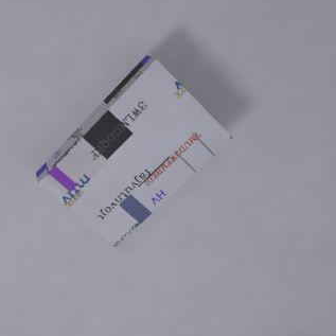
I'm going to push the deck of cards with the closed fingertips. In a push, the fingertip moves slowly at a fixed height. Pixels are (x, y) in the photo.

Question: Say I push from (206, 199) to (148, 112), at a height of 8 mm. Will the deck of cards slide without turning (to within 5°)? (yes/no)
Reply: no
